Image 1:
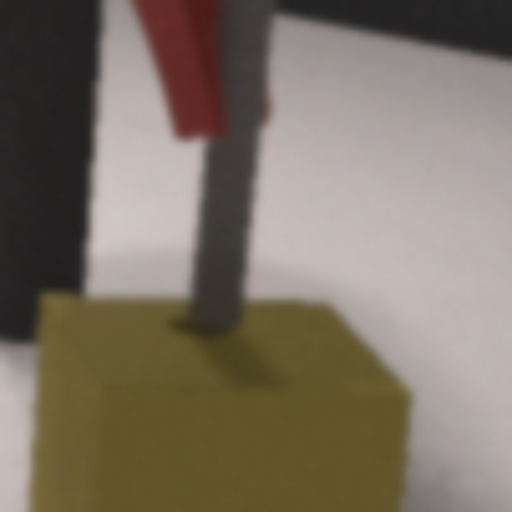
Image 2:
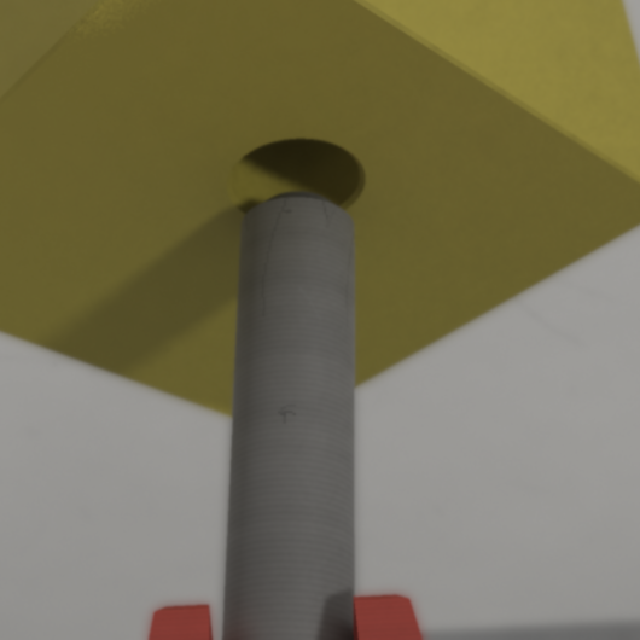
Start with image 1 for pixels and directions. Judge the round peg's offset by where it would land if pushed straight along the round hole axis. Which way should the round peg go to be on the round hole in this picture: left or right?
left
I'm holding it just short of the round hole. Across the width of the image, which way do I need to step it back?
To the left.
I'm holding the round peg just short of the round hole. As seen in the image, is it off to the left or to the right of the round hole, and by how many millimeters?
To the right, 3 mm
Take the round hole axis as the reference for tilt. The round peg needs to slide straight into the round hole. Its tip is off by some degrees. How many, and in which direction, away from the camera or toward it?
6 degrees, away from the camera.
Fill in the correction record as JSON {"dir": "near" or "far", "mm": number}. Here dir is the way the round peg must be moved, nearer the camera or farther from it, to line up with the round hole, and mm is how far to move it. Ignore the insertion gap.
{"dir": "far", "mm": 2}
